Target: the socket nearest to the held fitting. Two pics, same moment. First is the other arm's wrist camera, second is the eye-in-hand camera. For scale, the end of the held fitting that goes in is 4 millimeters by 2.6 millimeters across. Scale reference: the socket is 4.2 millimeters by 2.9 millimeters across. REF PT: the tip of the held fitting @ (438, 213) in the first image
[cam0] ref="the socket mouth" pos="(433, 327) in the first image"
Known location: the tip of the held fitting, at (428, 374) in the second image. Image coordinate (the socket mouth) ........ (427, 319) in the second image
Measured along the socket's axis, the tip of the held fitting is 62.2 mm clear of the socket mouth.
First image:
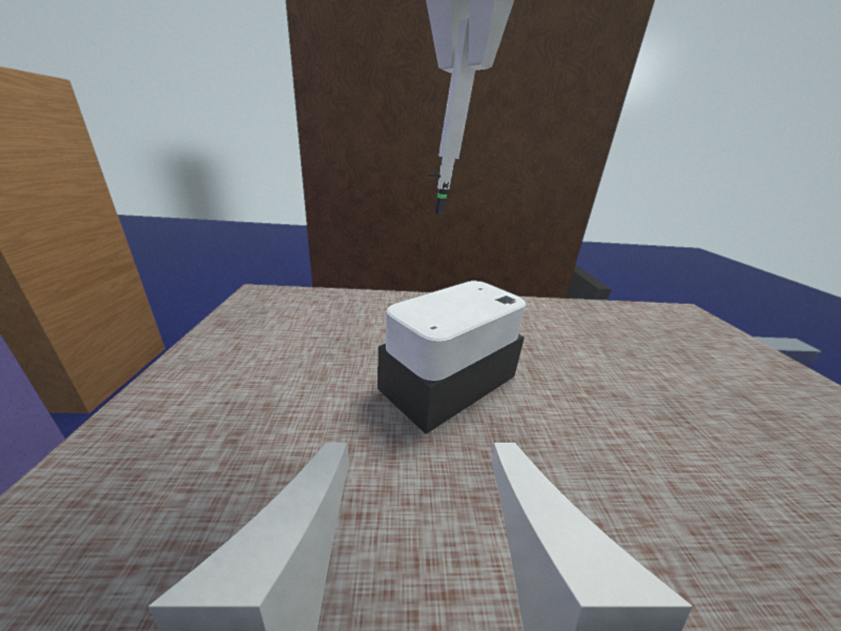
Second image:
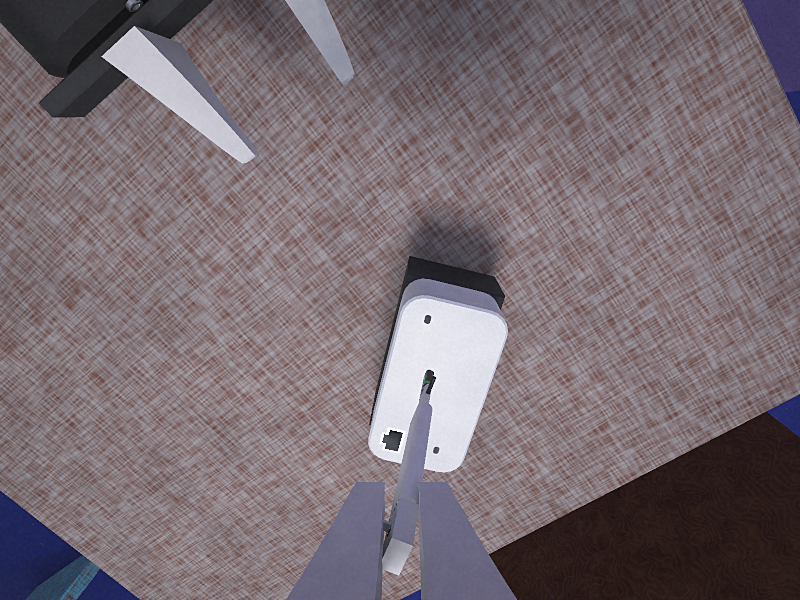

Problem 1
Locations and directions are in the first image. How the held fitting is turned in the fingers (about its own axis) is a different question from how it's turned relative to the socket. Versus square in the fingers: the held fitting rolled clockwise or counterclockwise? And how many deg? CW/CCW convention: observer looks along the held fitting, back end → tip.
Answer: Unclear from this view: probably between 28 degrees clockwise and 0 degrees. I'd look again from closer, or from another side.

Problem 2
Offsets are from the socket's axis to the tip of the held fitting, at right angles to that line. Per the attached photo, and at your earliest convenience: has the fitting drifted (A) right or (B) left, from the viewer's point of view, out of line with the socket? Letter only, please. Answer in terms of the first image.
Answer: B

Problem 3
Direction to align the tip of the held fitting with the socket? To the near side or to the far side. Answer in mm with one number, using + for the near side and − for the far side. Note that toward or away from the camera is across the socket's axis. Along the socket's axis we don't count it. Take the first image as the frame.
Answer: -5.1

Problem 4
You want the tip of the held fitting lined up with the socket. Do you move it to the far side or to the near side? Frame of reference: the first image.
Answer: Far side

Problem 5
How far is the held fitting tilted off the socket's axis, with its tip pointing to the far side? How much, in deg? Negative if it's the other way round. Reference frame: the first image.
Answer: 3

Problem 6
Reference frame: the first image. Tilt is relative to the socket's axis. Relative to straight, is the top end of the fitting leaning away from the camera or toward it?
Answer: It leans 3 degrees toward the camera.

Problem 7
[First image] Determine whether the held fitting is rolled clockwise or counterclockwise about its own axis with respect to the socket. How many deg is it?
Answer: Hard to tell from this view: probably between 11 degrees clockwise and 17 degrees counterclockwise. I'd look again from closer, or from another side.
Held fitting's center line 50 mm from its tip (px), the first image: (462, 79)
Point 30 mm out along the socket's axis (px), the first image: (438, 277)
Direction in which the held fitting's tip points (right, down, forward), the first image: [-0.15, 0.85, 0.51]
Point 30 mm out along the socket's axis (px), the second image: (428, 347)
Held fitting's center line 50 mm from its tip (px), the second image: (407, 489)
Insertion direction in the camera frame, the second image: [0.05, -0.34, 0.94]
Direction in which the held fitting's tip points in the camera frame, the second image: [0.15, -0.34, 0.93]
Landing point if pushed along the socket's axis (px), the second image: (427, 307)
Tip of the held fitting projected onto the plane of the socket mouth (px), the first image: (428, 331)
